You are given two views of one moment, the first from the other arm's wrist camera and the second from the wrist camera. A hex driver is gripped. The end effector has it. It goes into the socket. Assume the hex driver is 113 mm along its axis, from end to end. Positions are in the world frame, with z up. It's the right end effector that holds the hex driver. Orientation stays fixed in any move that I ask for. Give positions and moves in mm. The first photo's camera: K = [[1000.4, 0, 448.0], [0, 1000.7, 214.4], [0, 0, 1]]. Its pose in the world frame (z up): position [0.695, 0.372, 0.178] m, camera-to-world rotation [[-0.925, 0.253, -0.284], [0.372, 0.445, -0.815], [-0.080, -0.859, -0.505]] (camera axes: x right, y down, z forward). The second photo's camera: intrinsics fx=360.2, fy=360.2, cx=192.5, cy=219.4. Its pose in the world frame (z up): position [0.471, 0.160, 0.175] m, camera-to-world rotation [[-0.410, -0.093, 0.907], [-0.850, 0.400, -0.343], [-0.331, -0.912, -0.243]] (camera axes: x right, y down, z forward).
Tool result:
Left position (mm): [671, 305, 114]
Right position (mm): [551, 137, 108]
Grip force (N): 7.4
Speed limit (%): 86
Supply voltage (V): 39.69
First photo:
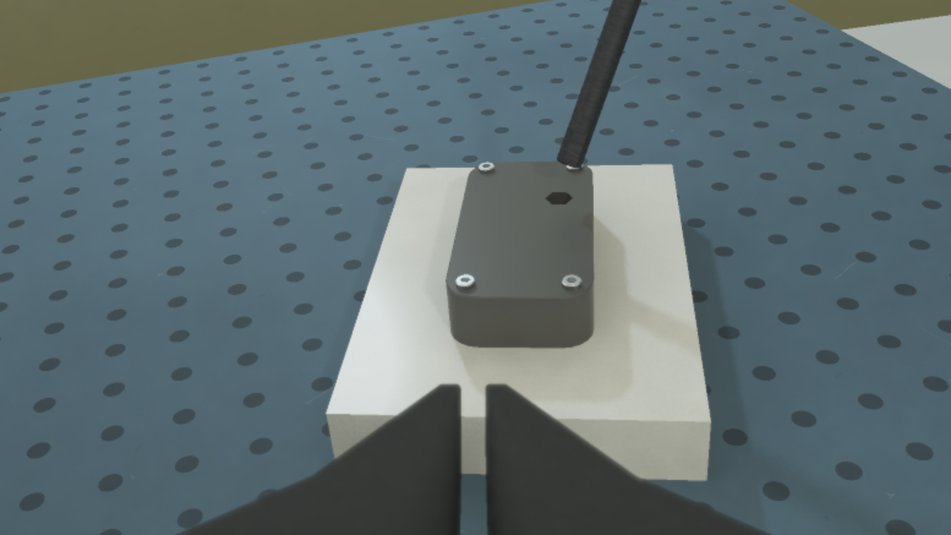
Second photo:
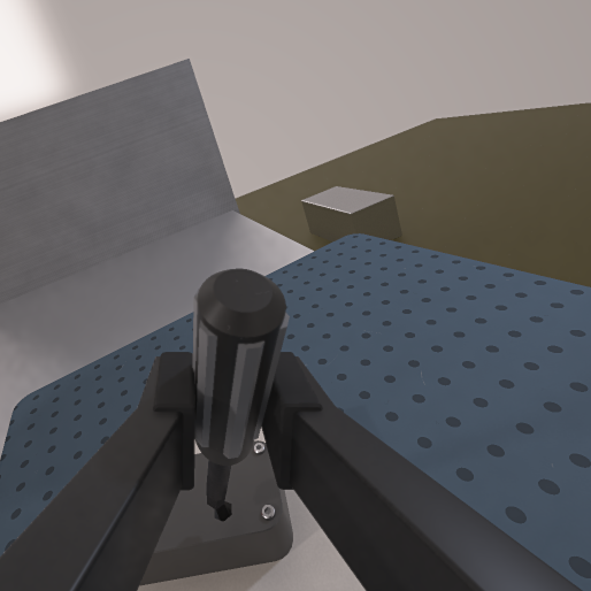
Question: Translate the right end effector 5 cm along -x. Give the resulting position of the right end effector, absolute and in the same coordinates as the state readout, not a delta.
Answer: [501, 137, 108]

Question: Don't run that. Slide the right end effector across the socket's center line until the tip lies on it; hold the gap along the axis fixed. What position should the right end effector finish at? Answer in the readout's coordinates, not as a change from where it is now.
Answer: [554, 136, 108]
